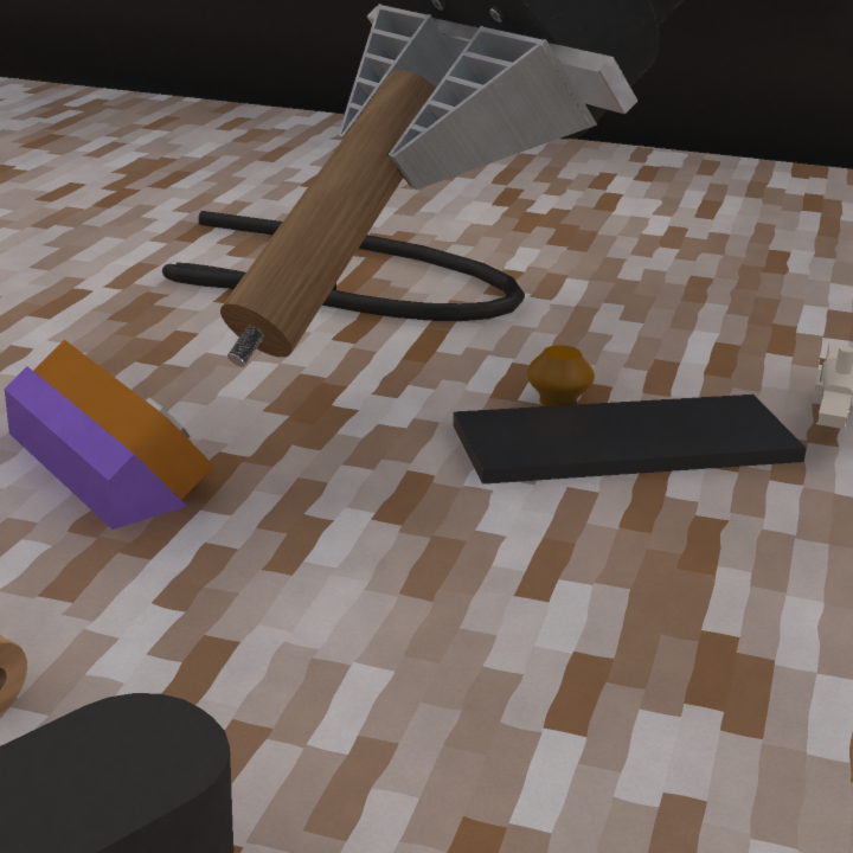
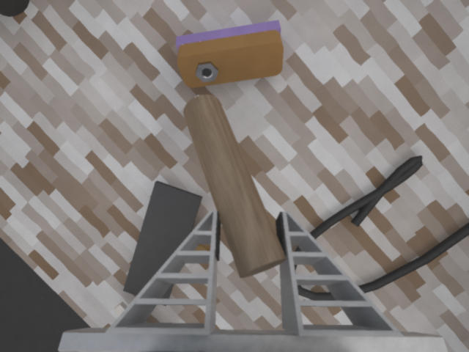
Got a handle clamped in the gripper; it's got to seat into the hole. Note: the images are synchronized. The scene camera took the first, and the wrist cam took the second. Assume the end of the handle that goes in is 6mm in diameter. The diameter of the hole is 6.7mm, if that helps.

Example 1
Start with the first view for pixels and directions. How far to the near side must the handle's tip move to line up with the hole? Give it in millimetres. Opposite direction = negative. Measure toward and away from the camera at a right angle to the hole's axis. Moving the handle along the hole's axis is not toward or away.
-4.9
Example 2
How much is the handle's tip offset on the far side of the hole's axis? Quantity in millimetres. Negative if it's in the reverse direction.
-4.9
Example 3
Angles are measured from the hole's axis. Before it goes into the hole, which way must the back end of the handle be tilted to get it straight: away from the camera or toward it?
The back end must be tilted 13° toward the camera.
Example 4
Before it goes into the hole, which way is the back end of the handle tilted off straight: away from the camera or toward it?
The back end is tilted 13° away from the camera.
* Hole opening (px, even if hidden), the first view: (169, 416)
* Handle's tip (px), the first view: (235, 360)
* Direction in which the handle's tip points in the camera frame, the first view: [-0.47, 0.79, -0.38]
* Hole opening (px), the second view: (206, 73)
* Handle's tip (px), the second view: (198, 98)
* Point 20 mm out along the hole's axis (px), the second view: (207, 94)
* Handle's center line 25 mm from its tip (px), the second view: (209, 127)
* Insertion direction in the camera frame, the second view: [-0.06, -0.88, 0.47]
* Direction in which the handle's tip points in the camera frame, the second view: [-0.33, -0.82, 0.48]
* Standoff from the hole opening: 23.5 mm
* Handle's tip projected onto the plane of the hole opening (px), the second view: (198, 73)
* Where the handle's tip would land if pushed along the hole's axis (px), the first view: (177, 421)
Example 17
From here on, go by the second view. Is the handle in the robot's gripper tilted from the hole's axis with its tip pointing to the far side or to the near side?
Far side
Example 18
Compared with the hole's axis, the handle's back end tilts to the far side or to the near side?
Near side
